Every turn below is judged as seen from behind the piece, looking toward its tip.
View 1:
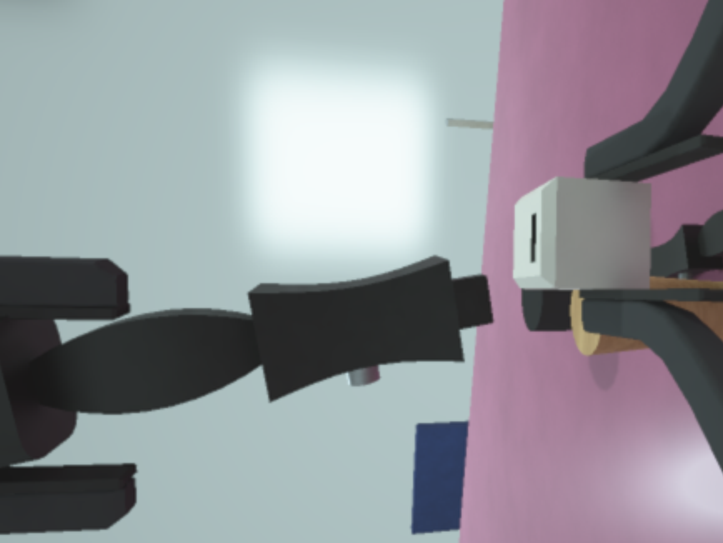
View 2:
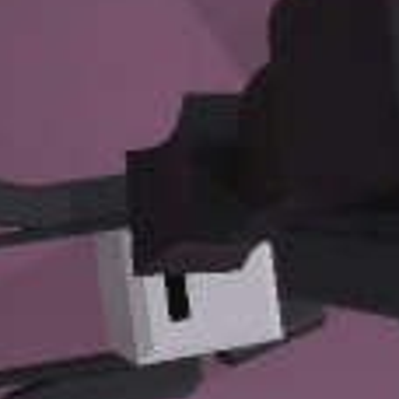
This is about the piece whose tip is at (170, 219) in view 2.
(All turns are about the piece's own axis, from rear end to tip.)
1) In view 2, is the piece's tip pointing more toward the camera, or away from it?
away

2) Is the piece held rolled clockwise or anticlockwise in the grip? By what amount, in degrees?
anticlockwise, 3.2 degrees
